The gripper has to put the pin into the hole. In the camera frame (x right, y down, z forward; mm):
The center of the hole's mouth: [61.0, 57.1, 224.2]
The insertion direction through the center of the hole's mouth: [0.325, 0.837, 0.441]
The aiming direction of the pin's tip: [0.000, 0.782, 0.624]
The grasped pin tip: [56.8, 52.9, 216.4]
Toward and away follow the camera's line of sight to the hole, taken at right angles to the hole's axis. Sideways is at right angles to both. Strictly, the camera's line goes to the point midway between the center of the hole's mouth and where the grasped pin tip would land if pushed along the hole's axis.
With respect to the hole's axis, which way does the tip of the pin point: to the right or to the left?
left
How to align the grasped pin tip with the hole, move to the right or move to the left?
right
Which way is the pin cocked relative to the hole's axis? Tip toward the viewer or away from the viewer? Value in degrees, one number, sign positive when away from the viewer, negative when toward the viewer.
10.7
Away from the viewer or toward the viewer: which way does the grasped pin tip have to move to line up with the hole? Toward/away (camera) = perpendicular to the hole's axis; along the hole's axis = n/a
away
